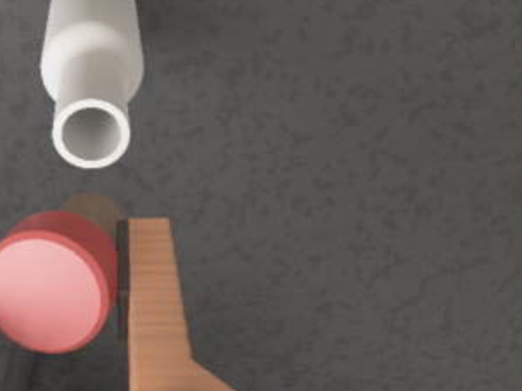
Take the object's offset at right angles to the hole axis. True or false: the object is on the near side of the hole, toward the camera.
True
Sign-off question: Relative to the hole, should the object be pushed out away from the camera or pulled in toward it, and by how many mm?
Out away from the camera, 10.2 mm
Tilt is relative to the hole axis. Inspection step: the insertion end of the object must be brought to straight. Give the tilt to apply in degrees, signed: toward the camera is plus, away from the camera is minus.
14°
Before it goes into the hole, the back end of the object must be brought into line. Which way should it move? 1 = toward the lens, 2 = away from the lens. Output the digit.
2
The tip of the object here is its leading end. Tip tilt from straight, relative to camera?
14° away from the camera.
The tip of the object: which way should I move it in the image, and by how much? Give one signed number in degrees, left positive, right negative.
13°
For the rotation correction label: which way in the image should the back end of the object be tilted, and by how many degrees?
Right, 13°
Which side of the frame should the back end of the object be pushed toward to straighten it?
Right
